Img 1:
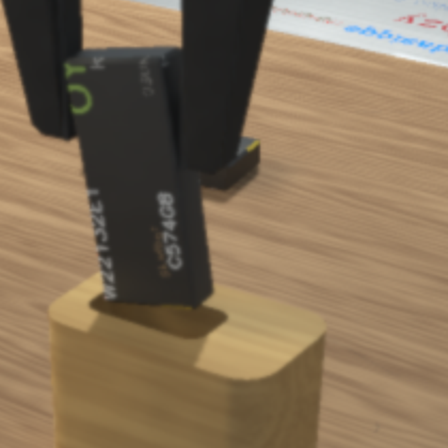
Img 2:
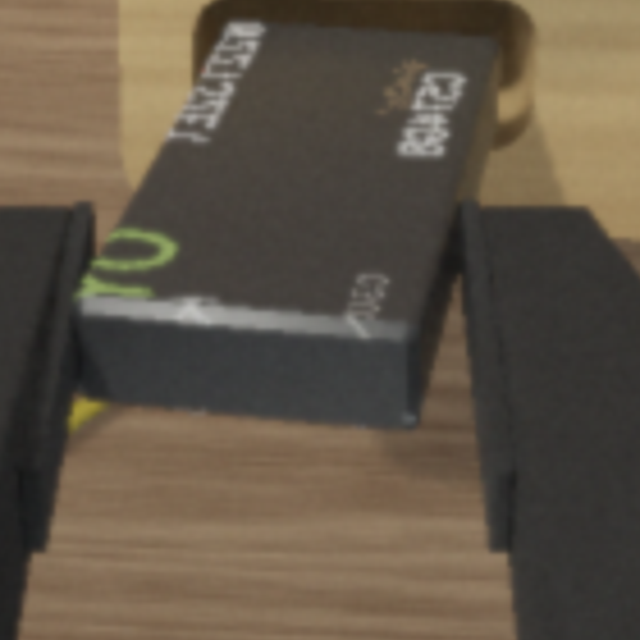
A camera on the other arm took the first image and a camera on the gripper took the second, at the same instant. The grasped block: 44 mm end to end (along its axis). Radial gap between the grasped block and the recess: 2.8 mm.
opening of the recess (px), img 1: [157, 310]
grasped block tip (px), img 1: [159, 299]
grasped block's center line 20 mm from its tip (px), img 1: [143, 192]
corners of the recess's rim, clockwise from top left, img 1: [80, 306], [120, 280], [235, 314], [197, 343]
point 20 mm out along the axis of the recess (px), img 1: [157, 207]
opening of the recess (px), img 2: [364, 72]
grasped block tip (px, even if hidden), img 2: [363, 71]
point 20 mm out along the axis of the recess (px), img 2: [369, 190]
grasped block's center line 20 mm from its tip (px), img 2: [316, 187]
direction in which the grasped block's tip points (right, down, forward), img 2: [0.19, -0.38, 0.91]
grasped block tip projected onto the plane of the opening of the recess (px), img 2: [363, 61]
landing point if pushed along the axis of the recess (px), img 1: [159, 308]
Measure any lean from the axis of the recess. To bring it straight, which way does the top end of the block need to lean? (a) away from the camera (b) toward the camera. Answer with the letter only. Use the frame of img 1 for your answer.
b
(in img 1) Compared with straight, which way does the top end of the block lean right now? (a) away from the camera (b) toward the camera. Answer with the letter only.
a
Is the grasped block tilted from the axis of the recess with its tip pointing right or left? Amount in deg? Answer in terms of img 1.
8° right
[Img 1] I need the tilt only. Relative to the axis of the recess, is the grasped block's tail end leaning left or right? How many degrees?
8° left
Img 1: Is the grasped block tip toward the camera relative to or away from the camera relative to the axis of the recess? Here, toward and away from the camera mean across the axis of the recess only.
away
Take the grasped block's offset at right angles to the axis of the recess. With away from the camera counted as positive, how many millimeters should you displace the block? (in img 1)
-0.8 mm
